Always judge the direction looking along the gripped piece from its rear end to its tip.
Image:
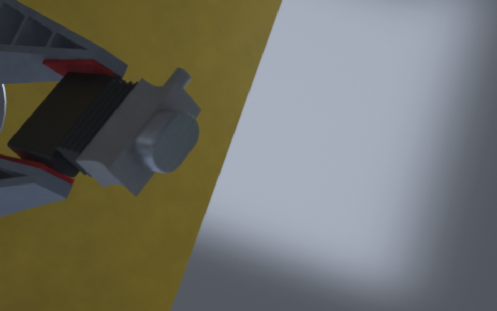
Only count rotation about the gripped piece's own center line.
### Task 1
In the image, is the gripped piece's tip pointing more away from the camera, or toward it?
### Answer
Toward

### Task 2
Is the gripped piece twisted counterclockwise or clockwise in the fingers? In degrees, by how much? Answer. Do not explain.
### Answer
Counterclockwise, 14 degrees
